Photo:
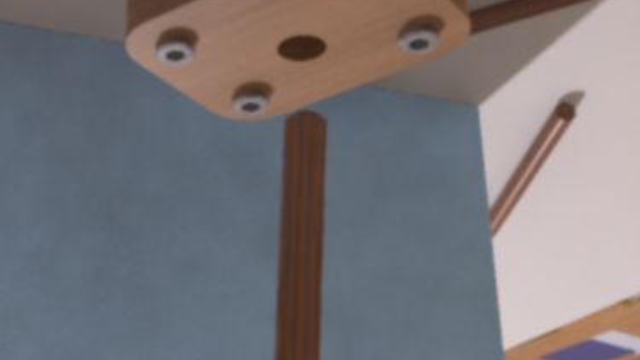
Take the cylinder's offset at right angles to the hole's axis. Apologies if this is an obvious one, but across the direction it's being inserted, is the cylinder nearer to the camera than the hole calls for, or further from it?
nearer
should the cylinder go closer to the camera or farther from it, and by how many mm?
farther from the camera, 0.7 mm
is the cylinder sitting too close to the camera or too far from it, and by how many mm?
too close to the camera, 0.7 mm
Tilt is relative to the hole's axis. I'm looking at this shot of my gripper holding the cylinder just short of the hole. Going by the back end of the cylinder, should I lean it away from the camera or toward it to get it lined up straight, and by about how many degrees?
Toward the camera, 4°
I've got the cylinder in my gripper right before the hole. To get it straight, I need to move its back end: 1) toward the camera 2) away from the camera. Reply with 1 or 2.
1
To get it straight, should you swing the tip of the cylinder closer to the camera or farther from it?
farther
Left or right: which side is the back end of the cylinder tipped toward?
Left
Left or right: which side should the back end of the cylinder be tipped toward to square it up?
Right
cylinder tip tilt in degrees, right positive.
4
